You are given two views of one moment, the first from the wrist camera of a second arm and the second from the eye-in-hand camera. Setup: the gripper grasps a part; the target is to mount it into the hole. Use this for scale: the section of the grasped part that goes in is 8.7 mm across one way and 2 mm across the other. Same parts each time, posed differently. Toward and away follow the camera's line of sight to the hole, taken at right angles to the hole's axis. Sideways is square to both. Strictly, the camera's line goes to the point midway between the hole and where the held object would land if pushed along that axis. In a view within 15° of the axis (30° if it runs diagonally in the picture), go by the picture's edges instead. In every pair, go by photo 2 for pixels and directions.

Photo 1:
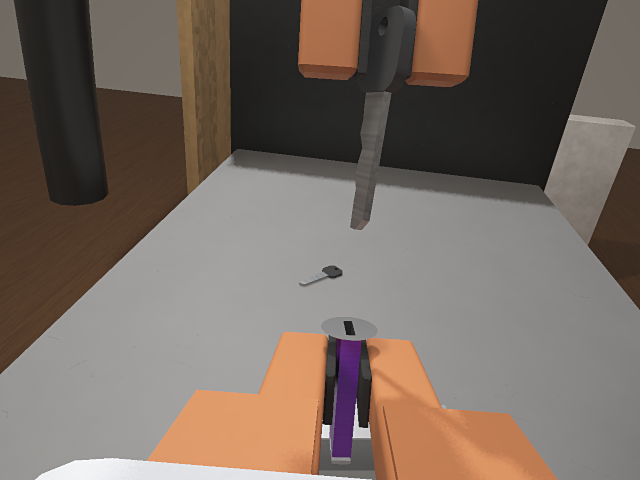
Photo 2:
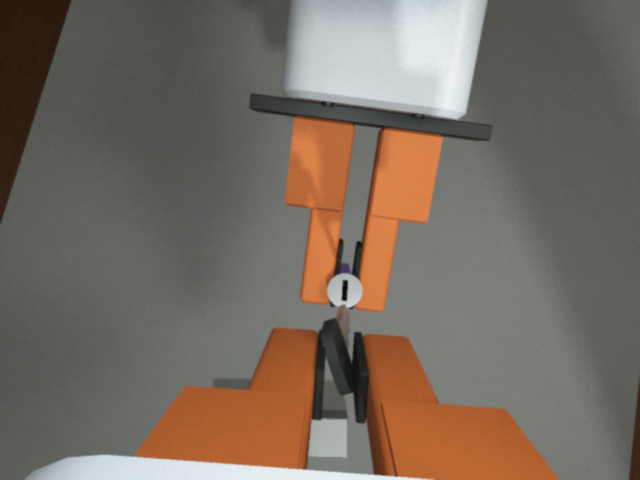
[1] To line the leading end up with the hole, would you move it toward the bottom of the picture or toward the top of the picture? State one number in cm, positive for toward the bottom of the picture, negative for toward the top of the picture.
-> -0.3
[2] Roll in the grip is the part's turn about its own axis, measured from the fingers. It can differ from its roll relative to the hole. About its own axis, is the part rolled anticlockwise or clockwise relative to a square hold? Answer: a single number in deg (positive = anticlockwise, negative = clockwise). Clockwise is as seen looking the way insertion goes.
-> 22
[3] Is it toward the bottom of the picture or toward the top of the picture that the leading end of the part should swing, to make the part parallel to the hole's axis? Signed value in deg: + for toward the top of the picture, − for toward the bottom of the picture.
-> 0
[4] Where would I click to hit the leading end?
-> x=346, y=313

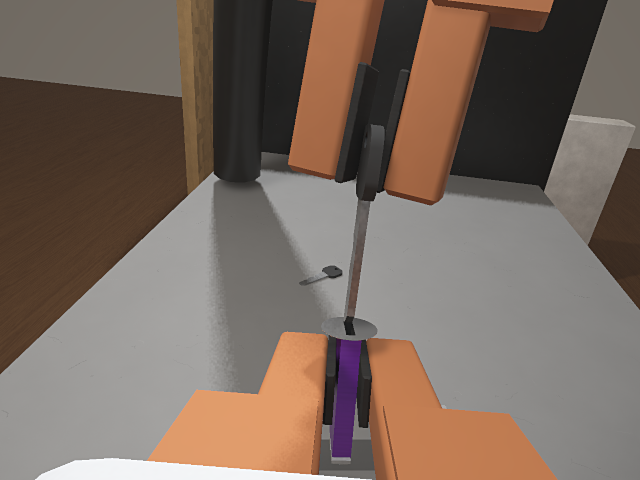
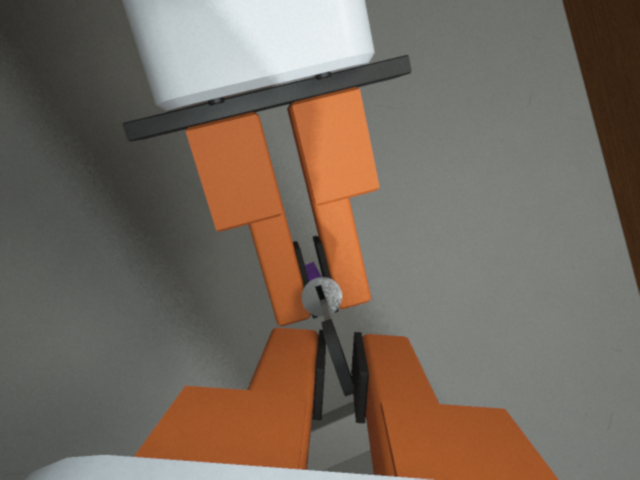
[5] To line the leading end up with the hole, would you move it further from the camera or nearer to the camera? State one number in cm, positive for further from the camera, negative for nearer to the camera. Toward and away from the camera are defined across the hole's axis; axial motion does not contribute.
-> -0.4
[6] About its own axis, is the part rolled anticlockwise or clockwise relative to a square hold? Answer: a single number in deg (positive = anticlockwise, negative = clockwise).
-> 22
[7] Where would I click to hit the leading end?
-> x=326, y=308
